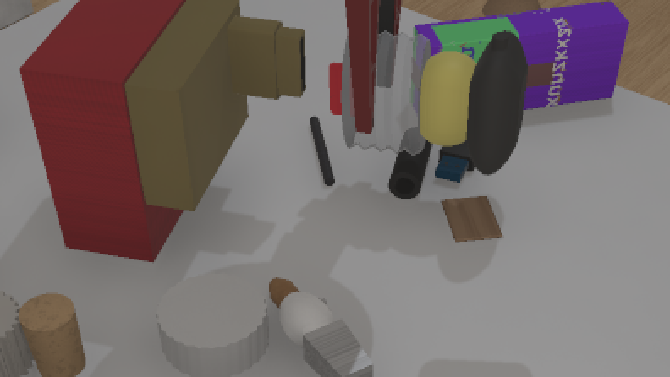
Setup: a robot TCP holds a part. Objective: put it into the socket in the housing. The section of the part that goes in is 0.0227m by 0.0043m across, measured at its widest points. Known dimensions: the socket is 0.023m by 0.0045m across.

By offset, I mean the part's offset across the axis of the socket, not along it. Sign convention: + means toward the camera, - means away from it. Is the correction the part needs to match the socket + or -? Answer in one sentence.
The correction is +.
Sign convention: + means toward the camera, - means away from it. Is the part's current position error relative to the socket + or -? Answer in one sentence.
The error is -.
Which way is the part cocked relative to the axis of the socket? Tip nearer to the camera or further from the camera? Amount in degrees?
Further, 1 degree
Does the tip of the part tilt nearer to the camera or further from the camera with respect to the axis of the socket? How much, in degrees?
Further, 1 degree
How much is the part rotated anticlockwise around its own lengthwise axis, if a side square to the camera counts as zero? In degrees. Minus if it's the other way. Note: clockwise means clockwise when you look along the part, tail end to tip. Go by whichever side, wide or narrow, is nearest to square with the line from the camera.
28
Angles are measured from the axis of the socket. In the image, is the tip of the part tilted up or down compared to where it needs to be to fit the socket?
down
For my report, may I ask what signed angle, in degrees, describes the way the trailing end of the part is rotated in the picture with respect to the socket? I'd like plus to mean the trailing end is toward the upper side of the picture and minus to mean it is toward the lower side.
+2°
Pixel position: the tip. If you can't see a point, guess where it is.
[330, 88]
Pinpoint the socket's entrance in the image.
[302, 64]
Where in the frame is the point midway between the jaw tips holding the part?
[375, 106]
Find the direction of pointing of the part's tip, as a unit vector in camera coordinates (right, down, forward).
[-0.96, -0.16, 0.22]
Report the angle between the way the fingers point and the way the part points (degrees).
87 degrees
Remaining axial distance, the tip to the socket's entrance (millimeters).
7.8 mm
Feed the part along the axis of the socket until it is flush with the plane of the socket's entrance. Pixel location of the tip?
[313, 86]
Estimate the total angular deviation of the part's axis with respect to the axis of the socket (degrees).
2 degrees
